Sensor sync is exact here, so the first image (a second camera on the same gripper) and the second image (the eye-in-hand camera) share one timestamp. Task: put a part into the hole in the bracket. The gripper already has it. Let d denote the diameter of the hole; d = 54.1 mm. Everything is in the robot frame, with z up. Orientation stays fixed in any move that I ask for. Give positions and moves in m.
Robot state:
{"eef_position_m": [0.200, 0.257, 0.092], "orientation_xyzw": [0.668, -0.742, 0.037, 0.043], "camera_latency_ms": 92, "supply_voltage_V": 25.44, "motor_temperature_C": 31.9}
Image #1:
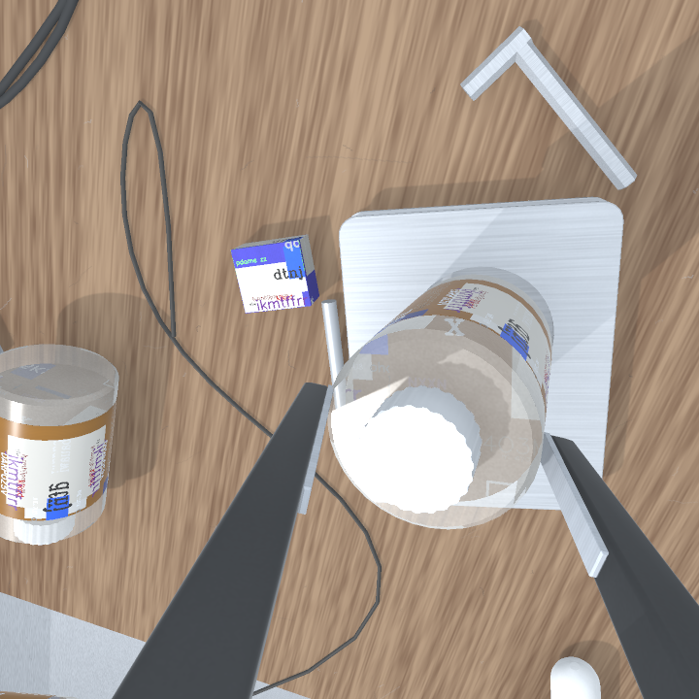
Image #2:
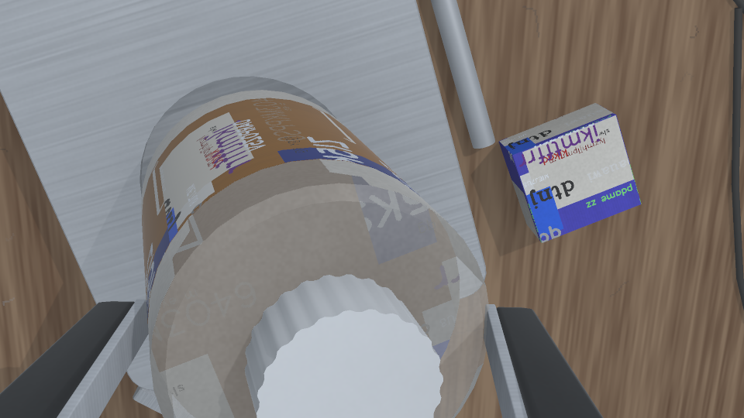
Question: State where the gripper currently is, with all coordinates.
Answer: [0.200, 0.257, 0.092]
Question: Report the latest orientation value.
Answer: [0.668, -0.742, 0.037, 0.043]
